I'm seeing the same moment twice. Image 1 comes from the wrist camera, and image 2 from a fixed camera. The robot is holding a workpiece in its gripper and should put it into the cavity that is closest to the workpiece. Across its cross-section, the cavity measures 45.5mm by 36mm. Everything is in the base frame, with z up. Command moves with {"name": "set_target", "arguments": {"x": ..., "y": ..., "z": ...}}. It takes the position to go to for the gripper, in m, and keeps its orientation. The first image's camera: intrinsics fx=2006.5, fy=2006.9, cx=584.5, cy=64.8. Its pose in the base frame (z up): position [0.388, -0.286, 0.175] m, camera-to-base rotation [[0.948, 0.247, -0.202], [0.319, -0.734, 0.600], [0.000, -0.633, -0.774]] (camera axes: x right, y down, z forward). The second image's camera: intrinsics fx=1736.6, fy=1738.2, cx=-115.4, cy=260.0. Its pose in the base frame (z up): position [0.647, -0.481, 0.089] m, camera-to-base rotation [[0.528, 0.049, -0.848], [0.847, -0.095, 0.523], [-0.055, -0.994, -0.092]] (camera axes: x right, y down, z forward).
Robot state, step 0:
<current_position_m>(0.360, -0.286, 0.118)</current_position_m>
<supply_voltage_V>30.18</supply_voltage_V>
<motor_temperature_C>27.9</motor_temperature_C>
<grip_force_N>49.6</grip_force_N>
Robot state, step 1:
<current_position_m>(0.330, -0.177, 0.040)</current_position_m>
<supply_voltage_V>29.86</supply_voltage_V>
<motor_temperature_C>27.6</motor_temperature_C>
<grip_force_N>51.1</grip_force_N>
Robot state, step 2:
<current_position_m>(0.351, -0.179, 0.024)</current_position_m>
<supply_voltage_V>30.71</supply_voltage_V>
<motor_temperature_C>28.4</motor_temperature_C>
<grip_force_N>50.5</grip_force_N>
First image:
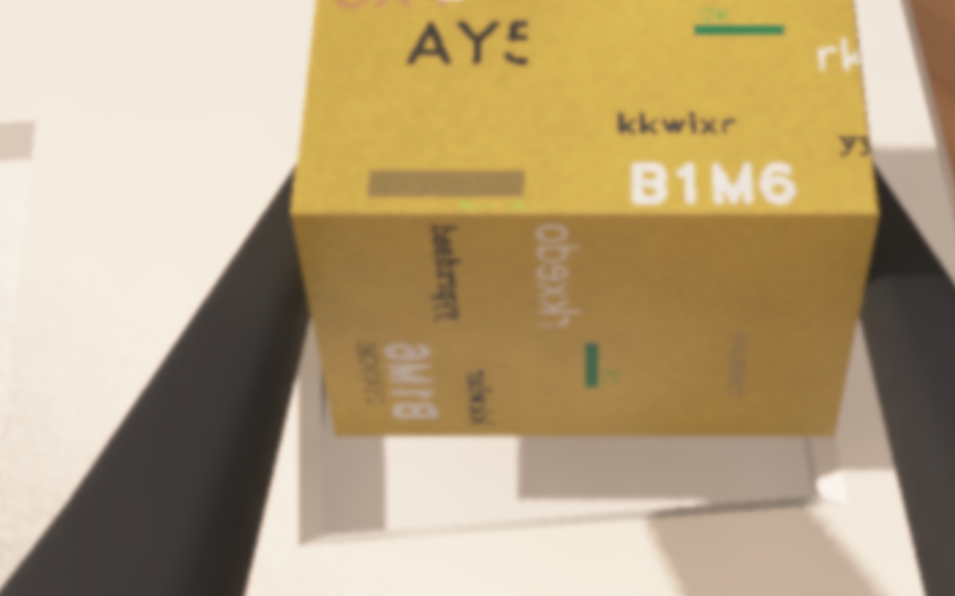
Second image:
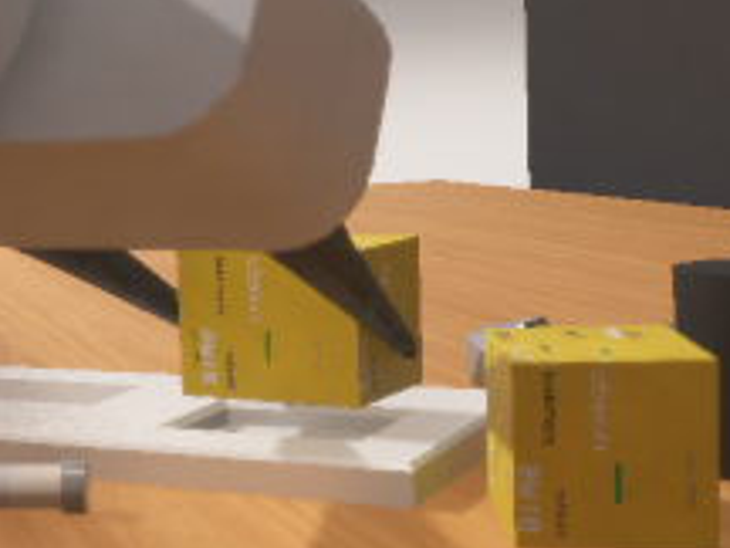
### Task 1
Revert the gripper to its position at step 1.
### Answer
{"name": "set_target", "arguments": {"x": 0.330, "y": -0.177, "z": 0.040}}
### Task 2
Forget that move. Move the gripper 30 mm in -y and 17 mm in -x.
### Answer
{"name": "set_target", "arguments": {"x": 0.334, "y": -0.209, "z": 0.024}}
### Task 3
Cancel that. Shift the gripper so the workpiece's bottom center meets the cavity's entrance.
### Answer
{"name": "set_target", "arguments": {"x": 0.349, "y": -0.182, "z": 0.018}}
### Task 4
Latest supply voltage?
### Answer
30.71 V
